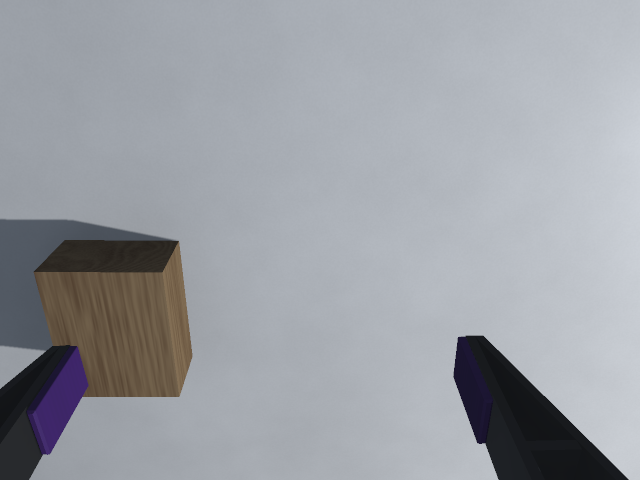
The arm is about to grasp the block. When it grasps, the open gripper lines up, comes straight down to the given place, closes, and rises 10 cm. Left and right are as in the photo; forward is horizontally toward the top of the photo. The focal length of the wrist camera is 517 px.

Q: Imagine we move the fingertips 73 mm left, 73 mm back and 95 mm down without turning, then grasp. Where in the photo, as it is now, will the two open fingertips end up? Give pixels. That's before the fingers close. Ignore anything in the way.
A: (34, 355) and (206, 351)

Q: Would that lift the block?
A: Yes
